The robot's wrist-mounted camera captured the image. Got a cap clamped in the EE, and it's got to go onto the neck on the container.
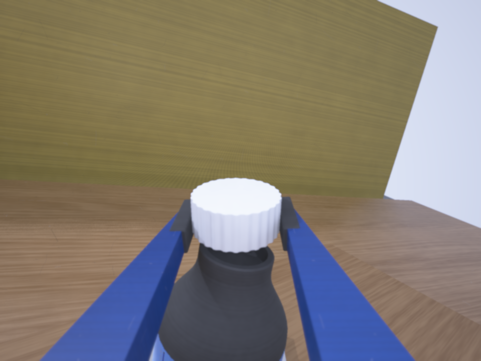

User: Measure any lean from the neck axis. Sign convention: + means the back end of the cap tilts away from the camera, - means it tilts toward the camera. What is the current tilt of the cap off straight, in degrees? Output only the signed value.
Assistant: -7
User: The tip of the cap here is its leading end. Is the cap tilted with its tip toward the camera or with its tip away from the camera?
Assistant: It's tilted 7° with its tip away from the camera.
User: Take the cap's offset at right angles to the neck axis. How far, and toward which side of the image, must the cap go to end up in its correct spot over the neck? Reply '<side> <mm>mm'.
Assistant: right 3mm
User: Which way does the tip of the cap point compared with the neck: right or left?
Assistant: Right
